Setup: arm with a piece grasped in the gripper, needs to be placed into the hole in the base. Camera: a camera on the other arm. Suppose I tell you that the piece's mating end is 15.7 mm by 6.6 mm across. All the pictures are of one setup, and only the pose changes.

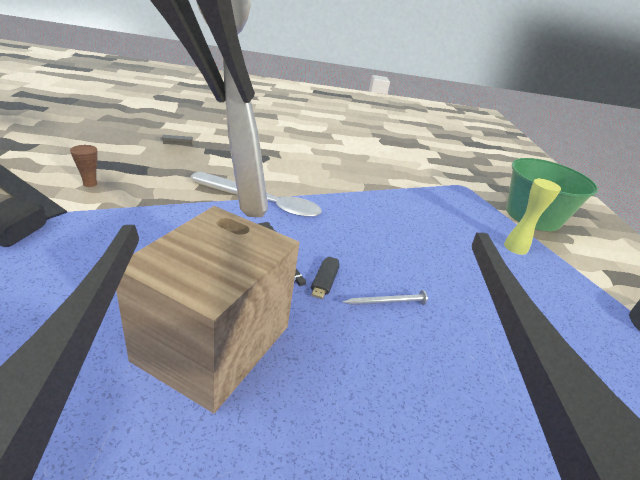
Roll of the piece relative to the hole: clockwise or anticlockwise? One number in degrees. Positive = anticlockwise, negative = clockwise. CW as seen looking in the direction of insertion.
7
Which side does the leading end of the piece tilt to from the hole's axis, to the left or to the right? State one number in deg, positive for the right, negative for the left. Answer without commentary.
11
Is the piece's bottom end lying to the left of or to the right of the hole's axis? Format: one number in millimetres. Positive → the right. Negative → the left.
11.0
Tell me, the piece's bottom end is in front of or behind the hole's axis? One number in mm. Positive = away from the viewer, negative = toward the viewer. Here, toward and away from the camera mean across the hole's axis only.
-1.4
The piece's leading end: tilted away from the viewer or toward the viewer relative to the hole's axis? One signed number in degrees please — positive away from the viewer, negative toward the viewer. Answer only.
-9
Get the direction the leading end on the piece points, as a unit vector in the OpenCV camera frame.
[0.06, 0.89, 0.45]

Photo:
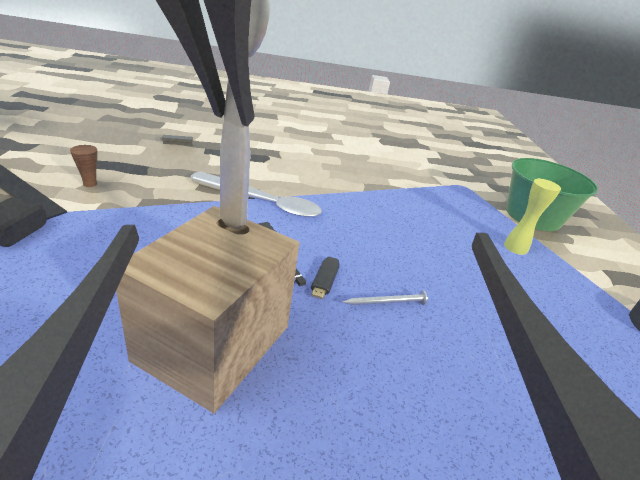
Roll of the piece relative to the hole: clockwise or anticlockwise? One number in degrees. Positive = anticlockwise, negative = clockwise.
0
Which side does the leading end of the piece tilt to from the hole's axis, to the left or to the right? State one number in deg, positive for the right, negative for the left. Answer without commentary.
0
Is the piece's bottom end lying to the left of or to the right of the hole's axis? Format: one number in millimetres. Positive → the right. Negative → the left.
0.0
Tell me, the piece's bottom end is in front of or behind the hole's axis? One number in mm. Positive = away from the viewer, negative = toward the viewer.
0.0
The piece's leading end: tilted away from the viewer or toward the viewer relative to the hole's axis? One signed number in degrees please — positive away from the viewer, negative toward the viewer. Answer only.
0
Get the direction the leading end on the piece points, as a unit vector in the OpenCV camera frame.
[-0.14, 0.81, 0.56]

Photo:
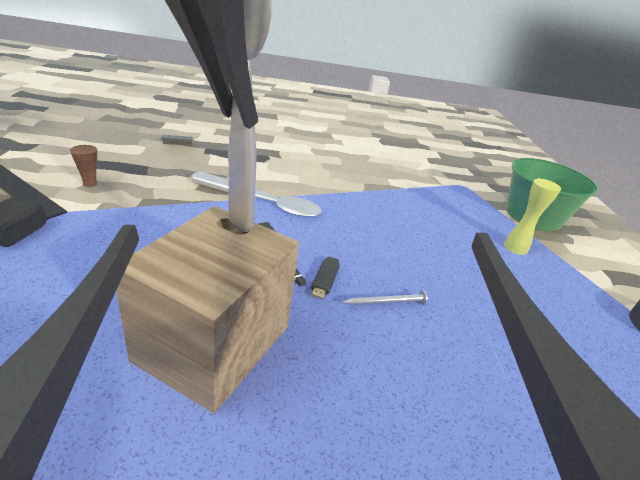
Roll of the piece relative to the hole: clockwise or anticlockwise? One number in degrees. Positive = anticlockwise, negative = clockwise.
-8
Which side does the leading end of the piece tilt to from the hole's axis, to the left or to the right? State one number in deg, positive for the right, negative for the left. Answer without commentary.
1
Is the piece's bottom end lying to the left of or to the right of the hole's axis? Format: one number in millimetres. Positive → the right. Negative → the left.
4.3
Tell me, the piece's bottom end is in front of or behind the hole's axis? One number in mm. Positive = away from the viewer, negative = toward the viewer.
-1.9
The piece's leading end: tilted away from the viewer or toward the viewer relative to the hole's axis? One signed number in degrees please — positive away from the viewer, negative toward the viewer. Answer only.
-1
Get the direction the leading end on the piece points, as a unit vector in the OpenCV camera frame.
[-0.11, 0.83, 0.55]

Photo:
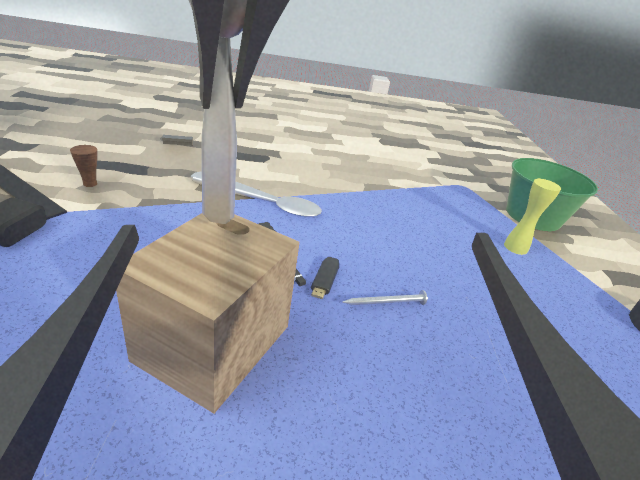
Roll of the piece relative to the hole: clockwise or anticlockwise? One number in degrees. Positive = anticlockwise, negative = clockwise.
22
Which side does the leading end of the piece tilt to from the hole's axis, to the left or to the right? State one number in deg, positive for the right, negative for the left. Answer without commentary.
0
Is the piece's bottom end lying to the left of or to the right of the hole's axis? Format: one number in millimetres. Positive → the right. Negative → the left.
-7.4
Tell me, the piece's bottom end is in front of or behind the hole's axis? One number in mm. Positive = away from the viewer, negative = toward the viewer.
-9.1
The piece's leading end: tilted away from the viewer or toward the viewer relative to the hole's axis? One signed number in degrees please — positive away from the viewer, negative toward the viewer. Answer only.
0
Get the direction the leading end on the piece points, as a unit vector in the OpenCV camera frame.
[-0.15, 0.82, 0.56]

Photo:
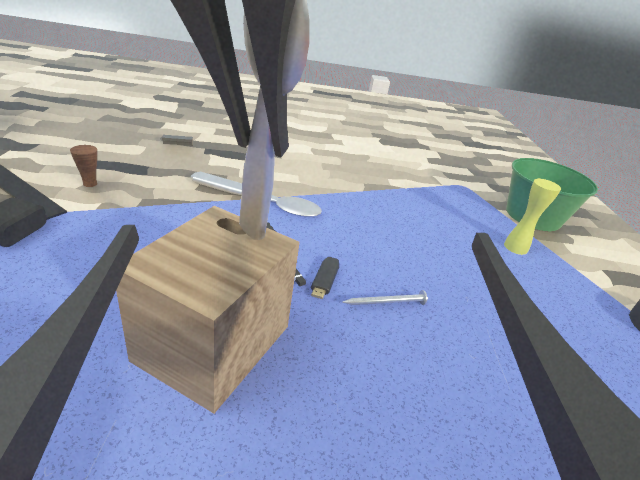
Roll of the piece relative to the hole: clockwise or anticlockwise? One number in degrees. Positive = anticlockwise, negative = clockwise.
-11
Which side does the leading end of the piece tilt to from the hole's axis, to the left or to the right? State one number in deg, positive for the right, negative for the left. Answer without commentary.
-1
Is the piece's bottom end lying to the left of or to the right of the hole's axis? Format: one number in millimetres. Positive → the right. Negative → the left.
9.5
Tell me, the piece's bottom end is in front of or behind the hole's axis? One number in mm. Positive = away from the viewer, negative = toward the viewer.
-11.2
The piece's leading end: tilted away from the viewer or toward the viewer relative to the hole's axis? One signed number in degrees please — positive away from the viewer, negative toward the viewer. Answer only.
19
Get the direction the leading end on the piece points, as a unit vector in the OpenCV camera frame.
[-0.20, 0.59, 0.79]

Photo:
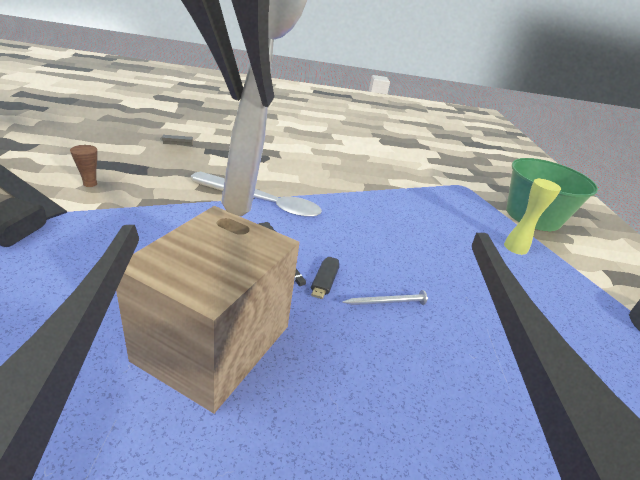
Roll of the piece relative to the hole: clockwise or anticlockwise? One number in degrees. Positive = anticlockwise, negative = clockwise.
13
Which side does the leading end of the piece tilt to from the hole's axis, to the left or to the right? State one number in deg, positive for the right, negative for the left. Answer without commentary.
-7
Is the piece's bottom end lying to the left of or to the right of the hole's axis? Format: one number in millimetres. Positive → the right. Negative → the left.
0.7
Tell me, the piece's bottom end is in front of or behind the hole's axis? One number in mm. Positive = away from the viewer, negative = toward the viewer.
-2.2
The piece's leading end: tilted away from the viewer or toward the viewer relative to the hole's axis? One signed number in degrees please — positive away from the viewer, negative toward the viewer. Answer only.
-2
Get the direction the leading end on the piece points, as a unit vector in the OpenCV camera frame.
[-0.25, 0.82, 0.51]

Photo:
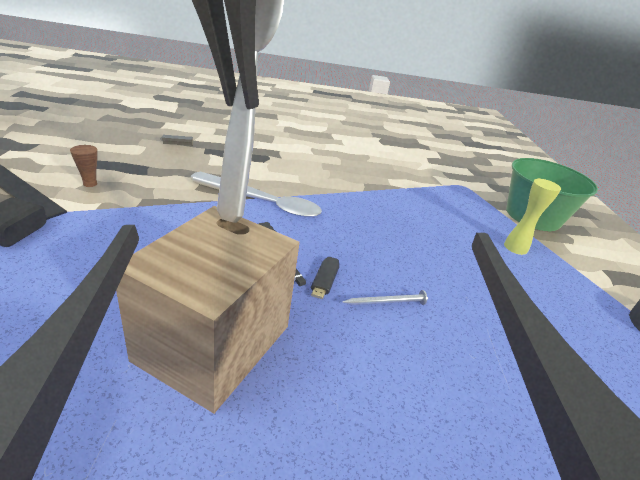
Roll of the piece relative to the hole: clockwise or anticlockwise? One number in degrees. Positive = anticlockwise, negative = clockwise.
-1
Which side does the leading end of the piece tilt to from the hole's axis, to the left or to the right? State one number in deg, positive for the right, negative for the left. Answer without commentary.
-6
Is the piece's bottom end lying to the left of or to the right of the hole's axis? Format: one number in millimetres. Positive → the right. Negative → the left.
-2.2
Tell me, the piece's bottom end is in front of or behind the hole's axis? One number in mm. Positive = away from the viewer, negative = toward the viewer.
1.7
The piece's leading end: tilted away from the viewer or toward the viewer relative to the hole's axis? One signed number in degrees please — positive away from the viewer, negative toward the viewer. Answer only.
-20
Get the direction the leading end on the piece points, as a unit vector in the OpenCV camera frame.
[-0.18, 0.96, 0.23]

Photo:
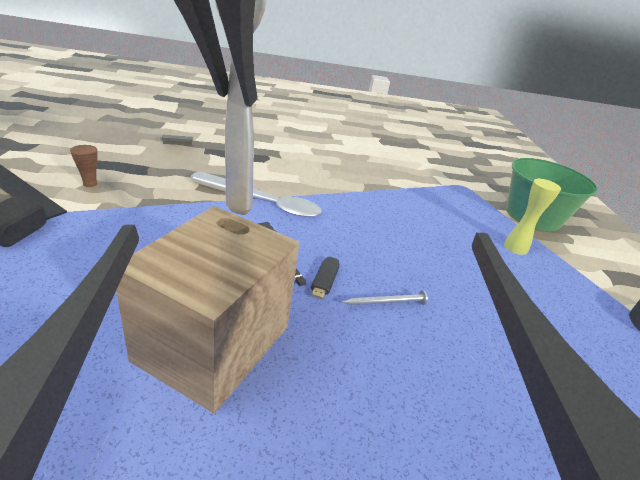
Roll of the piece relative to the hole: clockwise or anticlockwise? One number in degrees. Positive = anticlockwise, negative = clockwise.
0
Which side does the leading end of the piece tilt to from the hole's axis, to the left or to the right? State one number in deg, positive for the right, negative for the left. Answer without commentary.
2
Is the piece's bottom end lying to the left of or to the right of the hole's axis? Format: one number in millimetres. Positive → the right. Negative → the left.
2.9
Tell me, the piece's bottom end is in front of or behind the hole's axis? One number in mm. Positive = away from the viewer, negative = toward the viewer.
4.2
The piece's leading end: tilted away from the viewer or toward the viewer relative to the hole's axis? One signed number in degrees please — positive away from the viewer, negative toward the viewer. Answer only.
-8
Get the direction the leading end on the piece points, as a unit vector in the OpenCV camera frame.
[-0.09, 0.89, 0.46]
